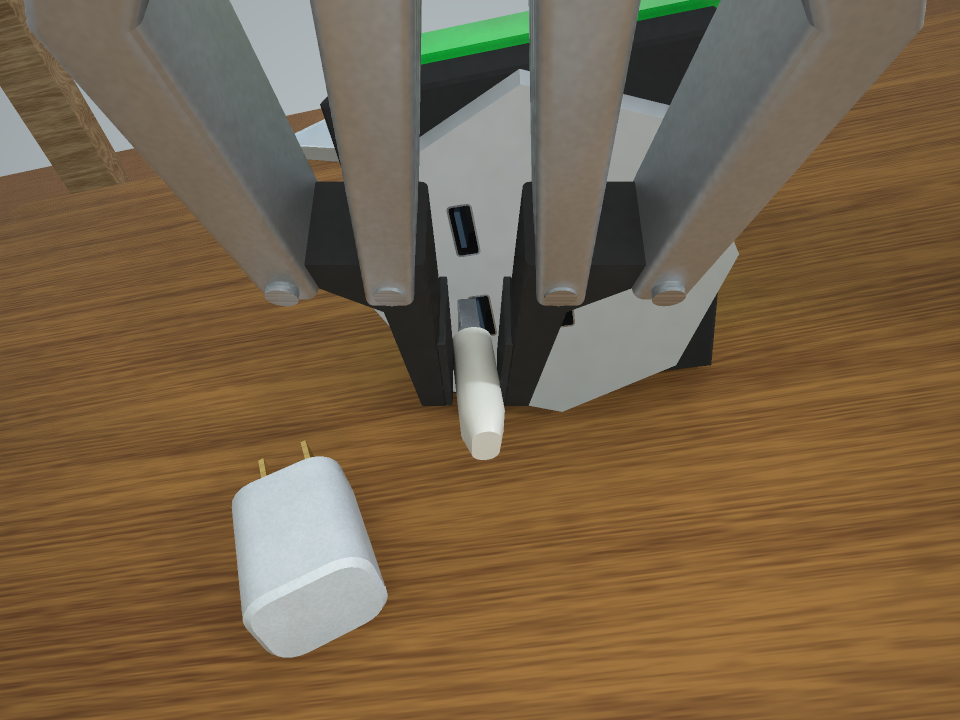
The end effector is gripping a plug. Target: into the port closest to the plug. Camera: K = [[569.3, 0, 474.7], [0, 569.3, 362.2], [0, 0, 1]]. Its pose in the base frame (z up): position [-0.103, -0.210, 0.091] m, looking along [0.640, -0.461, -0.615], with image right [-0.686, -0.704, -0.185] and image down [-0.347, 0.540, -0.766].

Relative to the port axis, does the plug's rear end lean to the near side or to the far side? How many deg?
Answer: Far side, 8°
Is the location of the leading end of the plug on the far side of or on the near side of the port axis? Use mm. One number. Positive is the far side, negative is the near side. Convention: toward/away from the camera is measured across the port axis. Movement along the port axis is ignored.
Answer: -5.0
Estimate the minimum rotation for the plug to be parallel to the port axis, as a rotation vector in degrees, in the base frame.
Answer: [7, 7, -7]
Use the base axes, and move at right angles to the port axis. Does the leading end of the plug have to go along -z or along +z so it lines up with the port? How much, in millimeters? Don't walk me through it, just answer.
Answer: -z, 5.9 mm
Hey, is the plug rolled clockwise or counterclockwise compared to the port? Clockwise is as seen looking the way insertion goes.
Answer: Clockwise
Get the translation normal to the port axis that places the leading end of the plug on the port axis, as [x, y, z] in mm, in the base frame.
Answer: [-2.0, -1.9, -5.9]
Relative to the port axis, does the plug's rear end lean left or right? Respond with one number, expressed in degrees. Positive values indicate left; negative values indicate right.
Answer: -10
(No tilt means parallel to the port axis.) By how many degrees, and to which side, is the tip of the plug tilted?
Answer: 10° to the left
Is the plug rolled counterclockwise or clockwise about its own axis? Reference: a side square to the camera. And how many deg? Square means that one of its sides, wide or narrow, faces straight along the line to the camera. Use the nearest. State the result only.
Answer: Clockwise, 6°
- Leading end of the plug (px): (466, 315)
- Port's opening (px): (482, 316)
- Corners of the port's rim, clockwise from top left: (468, 298), (487, 295), (495, 334), (477, 336)
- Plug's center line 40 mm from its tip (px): (485, 445)
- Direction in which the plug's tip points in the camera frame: [-0.11, -0.73, 0.67]
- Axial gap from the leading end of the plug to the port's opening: 7.6 mm
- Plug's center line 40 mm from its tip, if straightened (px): (454, 428)
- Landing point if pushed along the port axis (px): (468, 299)
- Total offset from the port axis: 6.5 mm
